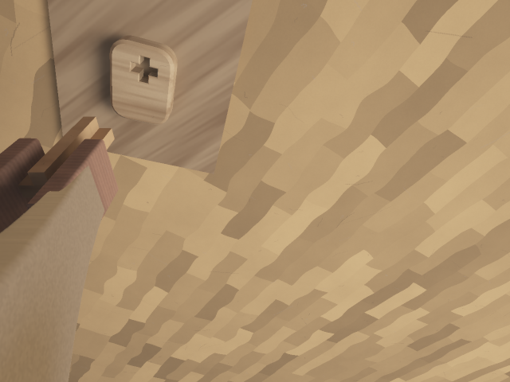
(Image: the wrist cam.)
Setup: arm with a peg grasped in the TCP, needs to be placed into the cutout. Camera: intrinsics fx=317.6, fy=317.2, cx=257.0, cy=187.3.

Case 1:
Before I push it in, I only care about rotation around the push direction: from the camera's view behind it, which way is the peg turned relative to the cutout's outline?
Counterclockwise
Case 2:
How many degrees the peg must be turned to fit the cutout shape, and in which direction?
13.6° clockwise
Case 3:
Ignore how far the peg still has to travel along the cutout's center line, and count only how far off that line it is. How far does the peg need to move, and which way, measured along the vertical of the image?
3.2 mm toward the top
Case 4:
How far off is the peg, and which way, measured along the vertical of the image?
3.2 mm toward the bottom
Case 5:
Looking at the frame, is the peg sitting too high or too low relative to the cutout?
Too low
